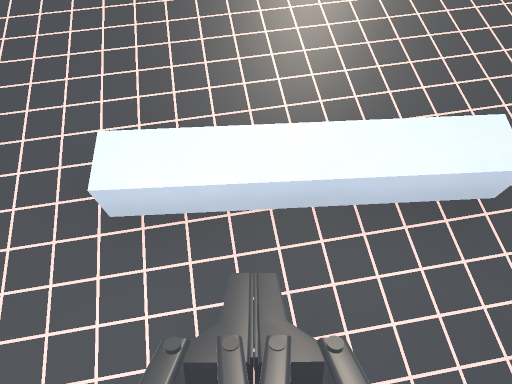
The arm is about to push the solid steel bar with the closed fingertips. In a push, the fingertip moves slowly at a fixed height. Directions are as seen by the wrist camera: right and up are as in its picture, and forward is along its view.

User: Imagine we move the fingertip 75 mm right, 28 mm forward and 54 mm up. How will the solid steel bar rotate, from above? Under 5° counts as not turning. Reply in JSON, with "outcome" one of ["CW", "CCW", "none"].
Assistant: {"outcome": "CCW"}
